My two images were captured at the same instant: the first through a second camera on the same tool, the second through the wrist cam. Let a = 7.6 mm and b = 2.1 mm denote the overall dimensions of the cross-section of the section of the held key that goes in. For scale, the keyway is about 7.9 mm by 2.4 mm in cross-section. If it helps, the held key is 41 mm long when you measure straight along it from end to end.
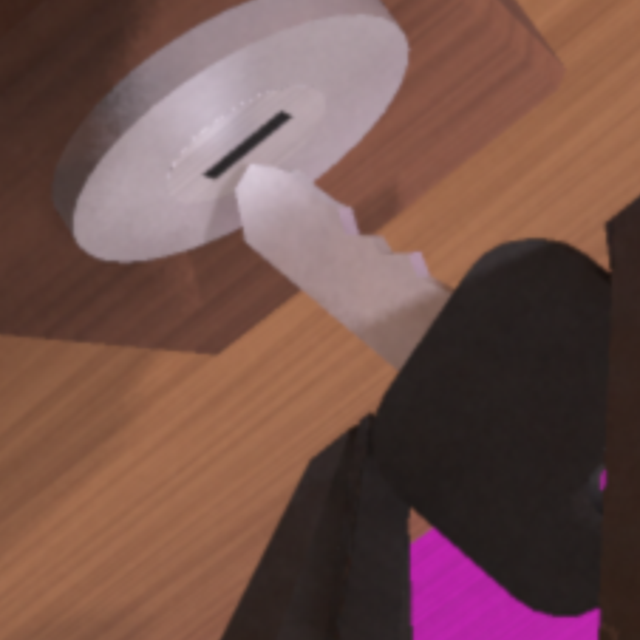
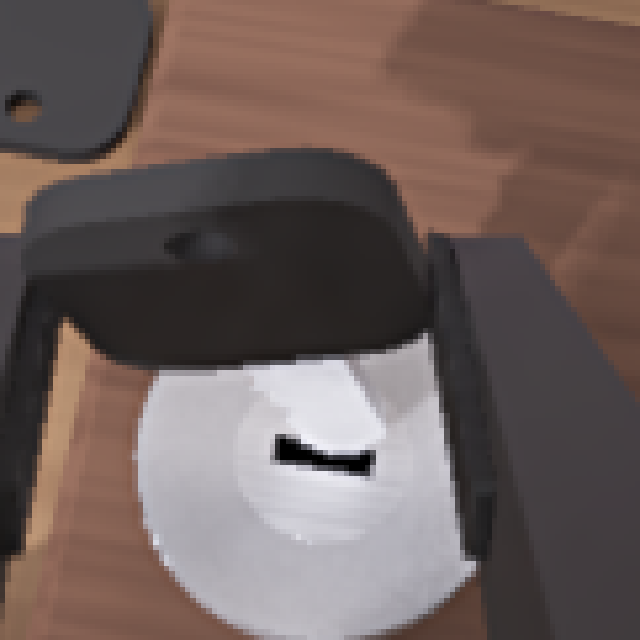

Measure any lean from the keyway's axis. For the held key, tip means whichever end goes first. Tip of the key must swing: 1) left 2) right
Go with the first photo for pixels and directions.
2

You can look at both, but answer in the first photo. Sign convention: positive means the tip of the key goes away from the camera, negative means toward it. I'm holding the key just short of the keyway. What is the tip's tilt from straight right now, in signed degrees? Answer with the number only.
5

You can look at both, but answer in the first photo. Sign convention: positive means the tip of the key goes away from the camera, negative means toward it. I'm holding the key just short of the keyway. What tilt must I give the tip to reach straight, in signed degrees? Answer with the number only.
-5

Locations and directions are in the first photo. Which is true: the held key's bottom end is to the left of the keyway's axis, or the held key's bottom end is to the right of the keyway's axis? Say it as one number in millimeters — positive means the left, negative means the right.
1.1

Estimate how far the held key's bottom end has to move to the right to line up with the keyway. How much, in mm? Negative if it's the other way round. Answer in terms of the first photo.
1.1

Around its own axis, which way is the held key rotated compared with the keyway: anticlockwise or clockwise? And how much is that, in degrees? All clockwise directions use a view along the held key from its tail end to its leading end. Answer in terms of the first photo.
Anticlockwise, 10°

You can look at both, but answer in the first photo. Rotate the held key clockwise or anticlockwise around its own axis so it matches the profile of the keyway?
Clockwise

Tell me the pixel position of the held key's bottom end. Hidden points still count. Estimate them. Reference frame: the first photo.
[250, 177]

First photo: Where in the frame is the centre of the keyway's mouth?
[247, 145]

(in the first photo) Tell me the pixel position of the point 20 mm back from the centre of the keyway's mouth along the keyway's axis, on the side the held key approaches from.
[393, 363]

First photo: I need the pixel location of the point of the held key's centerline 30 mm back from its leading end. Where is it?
[551, 428]

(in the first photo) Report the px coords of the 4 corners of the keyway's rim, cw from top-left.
[200, 174], [280, 109], [293, 115], [215, 179]

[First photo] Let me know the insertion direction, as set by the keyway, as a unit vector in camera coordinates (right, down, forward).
[-0.56, -0.81, 0.17]

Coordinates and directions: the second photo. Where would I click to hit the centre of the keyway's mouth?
[323, 456]

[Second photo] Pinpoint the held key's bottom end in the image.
[345, 438]

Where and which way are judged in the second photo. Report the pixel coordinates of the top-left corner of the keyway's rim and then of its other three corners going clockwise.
[275, 433], [376, 449], [372, 479], [270, 462]

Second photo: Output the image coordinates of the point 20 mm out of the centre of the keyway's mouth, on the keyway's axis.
[335, 361]

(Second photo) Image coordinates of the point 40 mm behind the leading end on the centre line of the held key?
[181, 193]

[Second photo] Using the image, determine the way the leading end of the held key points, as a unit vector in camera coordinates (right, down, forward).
[0.27, 0.40, 0.87]

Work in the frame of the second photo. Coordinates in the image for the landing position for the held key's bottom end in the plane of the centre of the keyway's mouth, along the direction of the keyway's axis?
[344, 445]

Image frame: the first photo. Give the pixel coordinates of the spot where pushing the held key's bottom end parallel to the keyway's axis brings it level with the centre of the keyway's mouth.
[239, 159]

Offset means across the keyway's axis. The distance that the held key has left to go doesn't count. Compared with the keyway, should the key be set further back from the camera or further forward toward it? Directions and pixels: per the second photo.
Further forward

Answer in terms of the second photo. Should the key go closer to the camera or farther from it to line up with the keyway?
Closer
